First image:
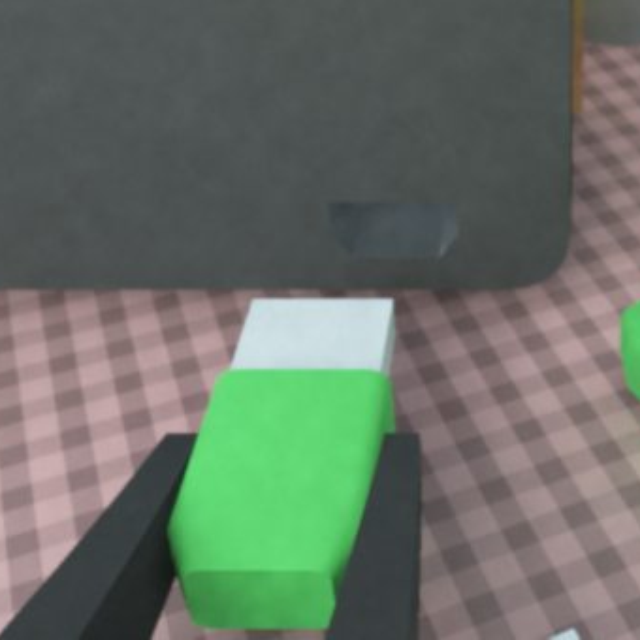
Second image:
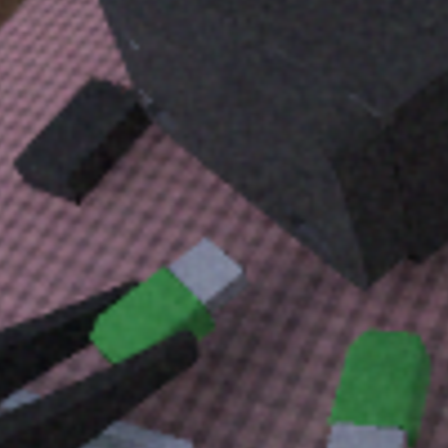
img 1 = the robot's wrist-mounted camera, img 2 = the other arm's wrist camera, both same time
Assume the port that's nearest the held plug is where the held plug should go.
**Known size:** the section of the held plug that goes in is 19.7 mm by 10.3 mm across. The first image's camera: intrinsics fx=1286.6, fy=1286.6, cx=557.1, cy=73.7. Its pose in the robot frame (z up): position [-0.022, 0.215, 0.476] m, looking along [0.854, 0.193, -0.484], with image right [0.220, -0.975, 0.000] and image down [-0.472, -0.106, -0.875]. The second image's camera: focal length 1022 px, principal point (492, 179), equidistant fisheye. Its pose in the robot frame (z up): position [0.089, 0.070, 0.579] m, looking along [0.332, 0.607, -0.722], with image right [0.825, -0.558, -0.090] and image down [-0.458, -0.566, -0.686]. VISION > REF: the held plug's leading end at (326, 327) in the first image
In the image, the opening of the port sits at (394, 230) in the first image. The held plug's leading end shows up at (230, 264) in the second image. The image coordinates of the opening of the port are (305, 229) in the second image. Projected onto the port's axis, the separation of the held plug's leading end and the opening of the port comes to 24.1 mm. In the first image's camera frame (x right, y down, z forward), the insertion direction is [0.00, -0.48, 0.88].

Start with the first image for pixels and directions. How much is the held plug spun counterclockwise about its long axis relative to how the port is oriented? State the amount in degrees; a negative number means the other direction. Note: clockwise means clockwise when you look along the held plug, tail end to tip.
0.0

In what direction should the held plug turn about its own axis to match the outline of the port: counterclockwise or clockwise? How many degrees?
0.0 degrees

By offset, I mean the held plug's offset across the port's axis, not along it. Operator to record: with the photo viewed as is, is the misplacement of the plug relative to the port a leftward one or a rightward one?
Leftward

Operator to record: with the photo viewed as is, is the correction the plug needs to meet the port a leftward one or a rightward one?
Rightward
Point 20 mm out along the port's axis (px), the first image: (378, 311)
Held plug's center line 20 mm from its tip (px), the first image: (301, 428)
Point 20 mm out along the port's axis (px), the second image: (255, 269)
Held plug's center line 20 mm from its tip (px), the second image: (178, 305)
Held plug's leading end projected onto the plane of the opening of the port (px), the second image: (291, 216)
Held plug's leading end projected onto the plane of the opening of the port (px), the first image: (350, 227)

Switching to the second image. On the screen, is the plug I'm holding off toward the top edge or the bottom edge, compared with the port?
top

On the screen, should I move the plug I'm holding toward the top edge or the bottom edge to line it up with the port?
bottom
